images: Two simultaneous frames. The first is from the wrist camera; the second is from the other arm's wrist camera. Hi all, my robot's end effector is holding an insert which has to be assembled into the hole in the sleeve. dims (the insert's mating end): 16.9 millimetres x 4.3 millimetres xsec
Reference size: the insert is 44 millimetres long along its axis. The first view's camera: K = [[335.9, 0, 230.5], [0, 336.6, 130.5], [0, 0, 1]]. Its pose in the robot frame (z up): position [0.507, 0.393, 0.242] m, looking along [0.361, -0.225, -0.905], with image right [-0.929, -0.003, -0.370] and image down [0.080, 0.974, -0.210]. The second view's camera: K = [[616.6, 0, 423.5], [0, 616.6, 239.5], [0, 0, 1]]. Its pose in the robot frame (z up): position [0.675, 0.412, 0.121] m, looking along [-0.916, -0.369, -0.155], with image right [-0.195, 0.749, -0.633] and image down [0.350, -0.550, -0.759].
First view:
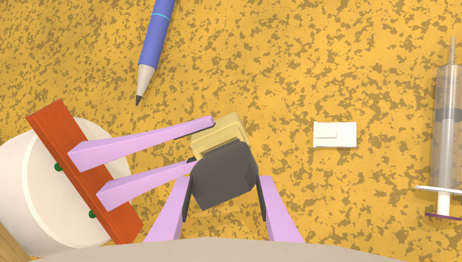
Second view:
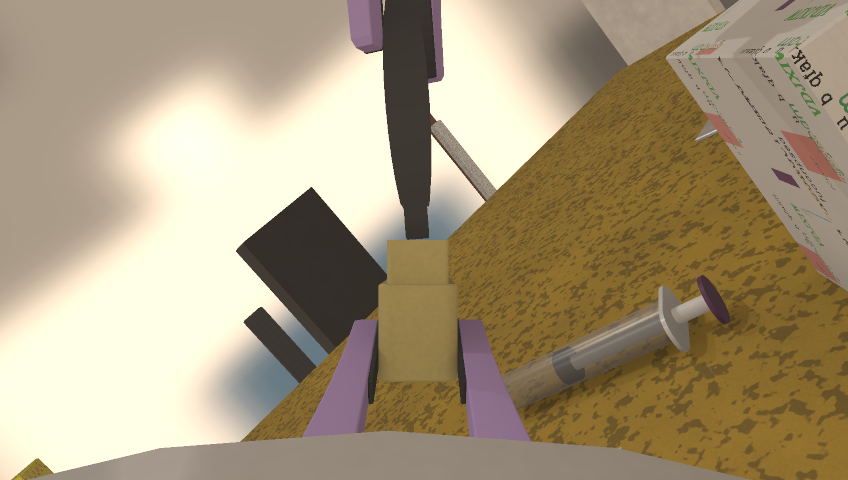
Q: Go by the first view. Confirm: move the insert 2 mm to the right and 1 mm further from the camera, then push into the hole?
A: No. That move goes the wrong way. Tilt the insert's tail end 3° to the right and 4° further from the camera, pivoting on its leading end. Move the insert 2 mm to the left and 1 mm further from the camera. Then push it straight in.
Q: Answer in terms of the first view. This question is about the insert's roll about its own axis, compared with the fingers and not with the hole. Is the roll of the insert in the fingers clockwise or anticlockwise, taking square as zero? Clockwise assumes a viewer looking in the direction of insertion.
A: Anticlockwise
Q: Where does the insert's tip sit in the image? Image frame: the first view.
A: [224, 149]
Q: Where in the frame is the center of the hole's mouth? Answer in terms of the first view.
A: [220, 150]
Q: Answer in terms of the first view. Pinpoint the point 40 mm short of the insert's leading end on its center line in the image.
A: [223, 189]
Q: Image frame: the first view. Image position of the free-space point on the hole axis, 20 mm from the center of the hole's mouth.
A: [222, 170]
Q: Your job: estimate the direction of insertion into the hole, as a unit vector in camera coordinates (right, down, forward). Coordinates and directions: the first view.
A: [-0.06, -0.34, 0.94]
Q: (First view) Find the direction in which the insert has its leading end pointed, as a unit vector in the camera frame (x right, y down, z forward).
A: [-0.01, -0.28, 0.96]
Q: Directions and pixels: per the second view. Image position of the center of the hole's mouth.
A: [418, 241]
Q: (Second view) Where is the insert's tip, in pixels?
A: [418, 238]
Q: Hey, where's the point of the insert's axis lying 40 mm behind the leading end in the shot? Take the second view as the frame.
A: [403, 34]
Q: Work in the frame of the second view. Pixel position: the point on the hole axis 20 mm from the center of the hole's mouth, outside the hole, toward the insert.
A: [418, 137]
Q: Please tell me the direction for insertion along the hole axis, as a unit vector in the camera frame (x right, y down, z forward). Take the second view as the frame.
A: [0.00, 1.00, -0.02]
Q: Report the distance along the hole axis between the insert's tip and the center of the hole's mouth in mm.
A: 0 mm
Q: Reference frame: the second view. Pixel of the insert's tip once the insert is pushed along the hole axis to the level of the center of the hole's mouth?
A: [418, 241]
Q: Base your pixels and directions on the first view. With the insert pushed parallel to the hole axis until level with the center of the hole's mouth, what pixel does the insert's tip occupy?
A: [224, 149]
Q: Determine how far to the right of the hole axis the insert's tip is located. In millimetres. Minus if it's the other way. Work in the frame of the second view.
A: 0
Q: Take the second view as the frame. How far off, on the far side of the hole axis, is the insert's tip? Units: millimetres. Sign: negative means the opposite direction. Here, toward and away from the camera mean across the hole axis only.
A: 2
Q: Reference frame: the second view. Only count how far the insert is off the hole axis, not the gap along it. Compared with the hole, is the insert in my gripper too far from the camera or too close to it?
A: It's too far from the camera.
